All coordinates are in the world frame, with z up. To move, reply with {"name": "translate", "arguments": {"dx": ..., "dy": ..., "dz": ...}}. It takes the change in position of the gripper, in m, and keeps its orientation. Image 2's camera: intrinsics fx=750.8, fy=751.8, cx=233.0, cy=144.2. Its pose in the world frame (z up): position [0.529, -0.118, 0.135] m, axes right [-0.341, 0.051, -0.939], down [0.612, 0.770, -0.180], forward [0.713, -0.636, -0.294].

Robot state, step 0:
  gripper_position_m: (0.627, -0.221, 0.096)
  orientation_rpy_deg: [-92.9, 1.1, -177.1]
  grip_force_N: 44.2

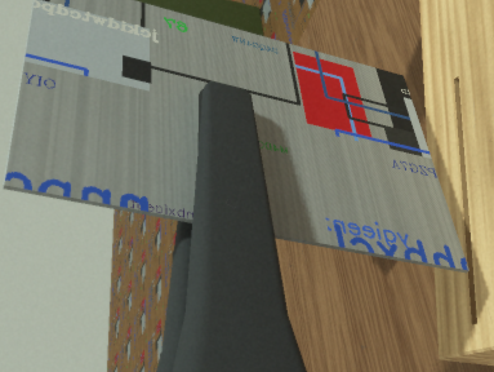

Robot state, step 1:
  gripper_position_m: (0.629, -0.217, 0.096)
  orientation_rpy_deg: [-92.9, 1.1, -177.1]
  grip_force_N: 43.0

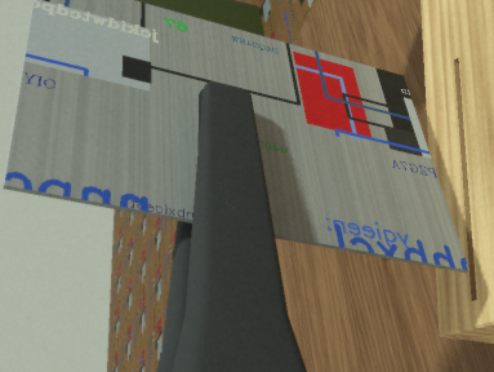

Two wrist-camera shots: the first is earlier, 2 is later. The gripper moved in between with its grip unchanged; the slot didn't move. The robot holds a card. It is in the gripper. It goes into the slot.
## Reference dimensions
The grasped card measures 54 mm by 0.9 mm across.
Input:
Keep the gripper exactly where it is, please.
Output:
{"name": "translate", "arguments": {"dx": 0.000, "dy": 0.000, "dz": 0.000}}
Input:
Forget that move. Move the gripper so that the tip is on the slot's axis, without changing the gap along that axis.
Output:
{"name": "translate", "arguments": {"dx": -0.001, "dy": 0.002, "dz": 0.000}}
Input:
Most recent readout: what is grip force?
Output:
43.0 N
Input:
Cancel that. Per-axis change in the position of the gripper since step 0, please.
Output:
(0.002, 0.004, 0.000)
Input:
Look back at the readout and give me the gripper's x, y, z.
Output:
(0.629, -0.217, 0.096)
